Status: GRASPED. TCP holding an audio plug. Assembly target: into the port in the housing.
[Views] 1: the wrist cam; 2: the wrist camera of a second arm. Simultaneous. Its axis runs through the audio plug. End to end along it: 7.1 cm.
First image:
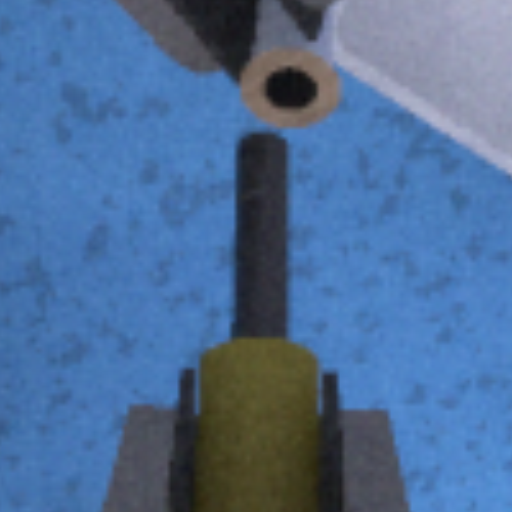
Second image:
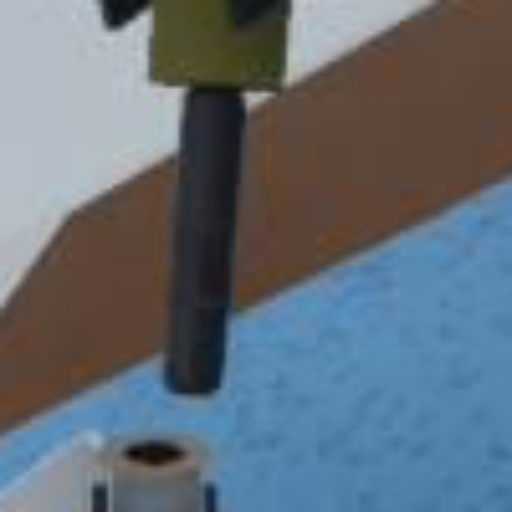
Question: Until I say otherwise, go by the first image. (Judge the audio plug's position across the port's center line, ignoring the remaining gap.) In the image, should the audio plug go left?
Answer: No

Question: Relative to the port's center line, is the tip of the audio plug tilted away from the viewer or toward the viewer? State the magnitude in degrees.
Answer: Toward, 11 degrees

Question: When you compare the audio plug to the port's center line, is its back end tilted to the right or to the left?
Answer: Right

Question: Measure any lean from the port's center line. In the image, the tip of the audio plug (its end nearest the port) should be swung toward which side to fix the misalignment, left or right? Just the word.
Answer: right

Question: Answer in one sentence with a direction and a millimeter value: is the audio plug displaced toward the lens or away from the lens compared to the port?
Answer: It is displaced 3 mm away from the lens.

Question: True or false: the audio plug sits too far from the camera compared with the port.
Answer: True
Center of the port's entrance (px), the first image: (290, 89)
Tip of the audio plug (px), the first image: (263, 142)
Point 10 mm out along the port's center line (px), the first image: (285, 146)
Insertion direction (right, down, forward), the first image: [0.08, -0.81, 0.58]
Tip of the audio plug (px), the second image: (191, 392)
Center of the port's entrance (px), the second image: (154, 453)
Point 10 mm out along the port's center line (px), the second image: (154, 362)
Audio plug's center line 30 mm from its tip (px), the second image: (215, 86)
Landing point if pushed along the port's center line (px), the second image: (190, 452)
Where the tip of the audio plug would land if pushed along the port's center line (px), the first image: (267, 104)
